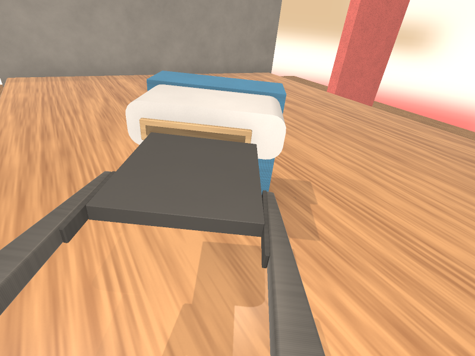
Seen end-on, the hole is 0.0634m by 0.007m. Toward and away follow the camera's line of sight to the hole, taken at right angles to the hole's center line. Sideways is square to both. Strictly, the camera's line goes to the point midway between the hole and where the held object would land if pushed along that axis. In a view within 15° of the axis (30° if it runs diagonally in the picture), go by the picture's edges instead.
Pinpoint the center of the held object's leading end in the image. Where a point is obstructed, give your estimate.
[203, 143]
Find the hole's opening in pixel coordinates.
[195, 135]
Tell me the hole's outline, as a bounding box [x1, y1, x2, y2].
[145, 125, 245, 146]
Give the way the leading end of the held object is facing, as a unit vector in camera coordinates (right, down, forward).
[0.02, -0.50, 0.87]
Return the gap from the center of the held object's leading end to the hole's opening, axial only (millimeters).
10 mm
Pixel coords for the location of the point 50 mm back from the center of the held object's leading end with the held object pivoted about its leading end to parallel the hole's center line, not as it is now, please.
[184, 188]
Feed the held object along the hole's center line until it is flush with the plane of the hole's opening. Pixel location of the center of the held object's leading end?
[206, 136]
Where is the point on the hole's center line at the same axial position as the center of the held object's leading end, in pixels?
[192, 142]
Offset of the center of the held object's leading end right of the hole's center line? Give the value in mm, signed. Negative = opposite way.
7
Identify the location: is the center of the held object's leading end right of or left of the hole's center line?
right
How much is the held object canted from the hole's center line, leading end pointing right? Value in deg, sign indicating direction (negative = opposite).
-1
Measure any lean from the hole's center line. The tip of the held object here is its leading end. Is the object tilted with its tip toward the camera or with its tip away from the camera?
It's tilted 2° with its tip away from the camera.
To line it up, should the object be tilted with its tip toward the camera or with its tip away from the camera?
Tilt it 2° with its tip toward the camera.
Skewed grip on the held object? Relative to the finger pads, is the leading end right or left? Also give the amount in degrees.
left, 2°
